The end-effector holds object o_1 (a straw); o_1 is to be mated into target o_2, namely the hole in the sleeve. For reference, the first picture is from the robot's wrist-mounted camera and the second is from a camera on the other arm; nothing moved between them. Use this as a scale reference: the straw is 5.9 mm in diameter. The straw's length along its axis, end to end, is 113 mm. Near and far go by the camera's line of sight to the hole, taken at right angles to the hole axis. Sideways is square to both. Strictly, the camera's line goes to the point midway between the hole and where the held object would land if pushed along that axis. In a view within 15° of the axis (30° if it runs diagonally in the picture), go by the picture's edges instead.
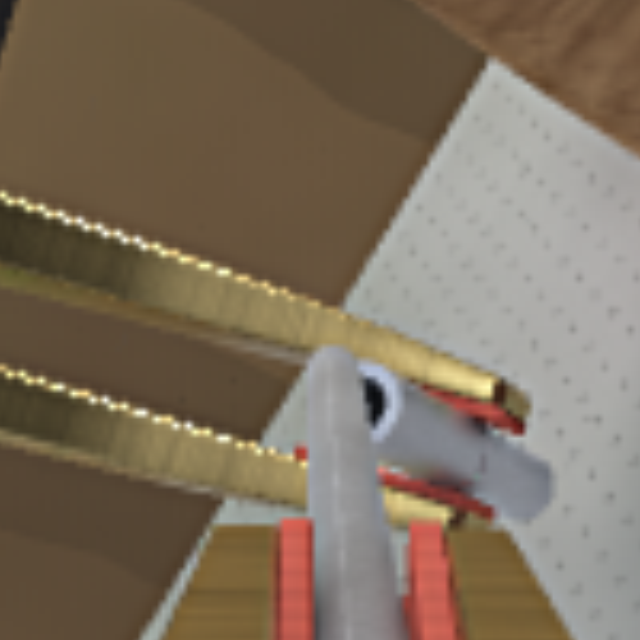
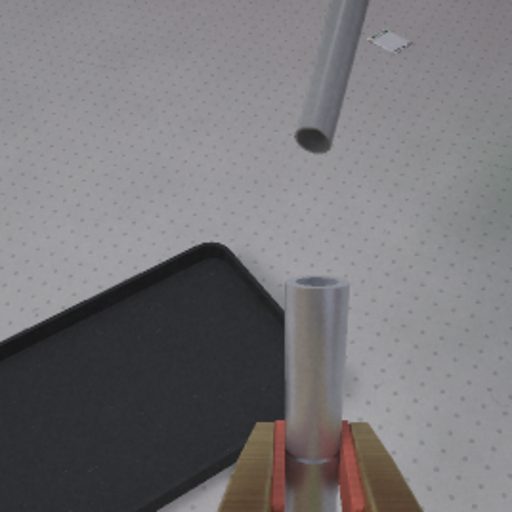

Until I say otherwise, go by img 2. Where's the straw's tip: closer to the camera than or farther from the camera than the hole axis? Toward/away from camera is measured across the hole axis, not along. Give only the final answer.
farther
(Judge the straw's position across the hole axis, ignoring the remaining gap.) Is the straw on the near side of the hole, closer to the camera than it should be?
No
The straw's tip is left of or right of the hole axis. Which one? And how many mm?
left, 1 mm
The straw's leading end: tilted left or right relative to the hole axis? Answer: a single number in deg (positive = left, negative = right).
13
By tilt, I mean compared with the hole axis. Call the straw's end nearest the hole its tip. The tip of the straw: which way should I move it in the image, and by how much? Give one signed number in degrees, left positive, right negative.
-13°
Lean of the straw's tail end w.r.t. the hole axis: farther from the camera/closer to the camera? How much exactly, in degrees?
farther, 33°
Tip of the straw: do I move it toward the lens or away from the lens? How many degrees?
Away from the lens, 33°
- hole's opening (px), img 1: [359, 404]
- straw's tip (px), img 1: [333, 371]
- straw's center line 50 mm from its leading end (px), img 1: [343, 476]
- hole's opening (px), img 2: [317, 281]
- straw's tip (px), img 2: [313, 140]
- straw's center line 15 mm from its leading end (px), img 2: [337, 48]
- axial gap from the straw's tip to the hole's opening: 20 mm
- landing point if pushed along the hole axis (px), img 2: [310, 275]
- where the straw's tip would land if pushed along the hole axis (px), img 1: [401, 408]
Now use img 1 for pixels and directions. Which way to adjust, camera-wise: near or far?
Far.
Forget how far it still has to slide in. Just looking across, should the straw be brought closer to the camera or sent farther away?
farther away
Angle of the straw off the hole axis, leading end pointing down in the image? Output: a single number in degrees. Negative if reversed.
-9
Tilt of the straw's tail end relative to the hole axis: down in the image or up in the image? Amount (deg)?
down, 9°
